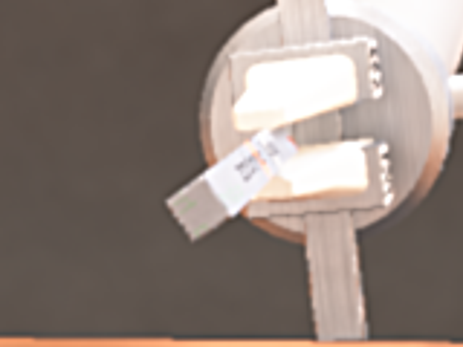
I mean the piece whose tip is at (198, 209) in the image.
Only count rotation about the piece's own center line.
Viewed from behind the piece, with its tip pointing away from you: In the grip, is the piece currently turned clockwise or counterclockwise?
clockwise
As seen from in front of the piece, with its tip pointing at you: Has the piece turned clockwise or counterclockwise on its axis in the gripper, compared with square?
counterclockwise
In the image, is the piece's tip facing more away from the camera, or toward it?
toward
